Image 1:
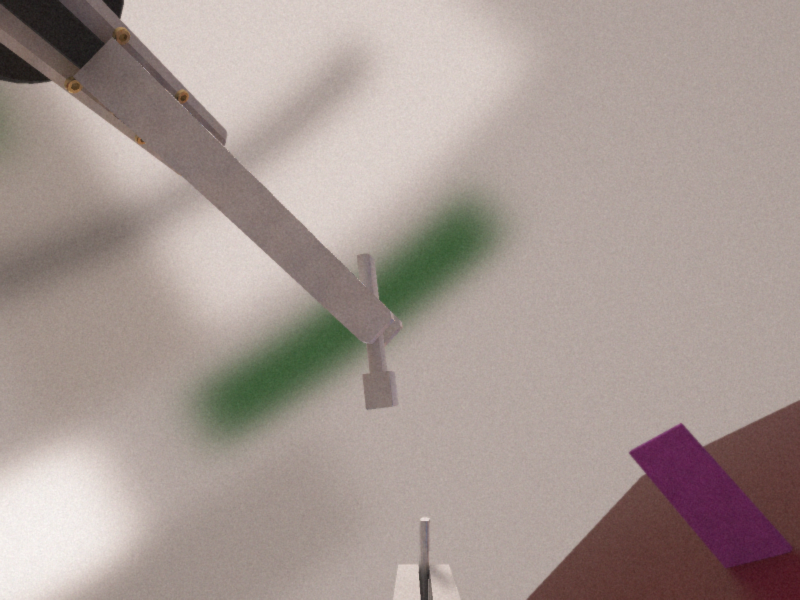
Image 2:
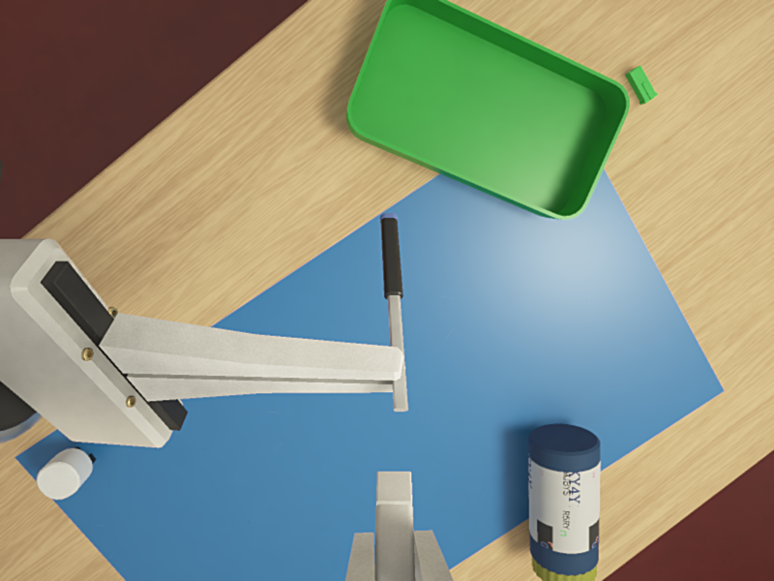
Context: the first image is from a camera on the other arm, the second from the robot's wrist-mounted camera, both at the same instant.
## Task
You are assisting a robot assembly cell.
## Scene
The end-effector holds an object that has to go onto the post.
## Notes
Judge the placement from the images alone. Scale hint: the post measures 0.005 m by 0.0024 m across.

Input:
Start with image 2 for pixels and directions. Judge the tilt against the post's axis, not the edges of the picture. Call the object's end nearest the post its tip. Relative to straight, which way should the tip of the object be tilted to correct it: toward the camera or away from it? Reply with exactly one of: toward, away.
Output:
toward

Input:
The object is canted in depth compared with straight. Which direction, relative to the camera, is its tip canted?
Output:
Away from the camera

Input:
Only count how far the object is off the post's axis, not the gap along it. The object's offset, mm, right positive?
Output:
-3.5 mm

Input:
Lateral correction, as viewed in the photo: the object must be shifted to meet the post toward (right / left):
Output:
Right

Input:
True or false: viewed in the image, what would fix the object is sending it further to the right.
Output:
True

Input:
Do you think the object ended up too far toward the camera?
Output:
Yes

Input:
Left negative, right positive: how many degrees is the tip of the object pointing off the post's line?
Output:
2°

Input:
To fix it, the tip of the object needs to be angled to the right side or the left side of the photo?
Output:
It needs to be angled to the left side.
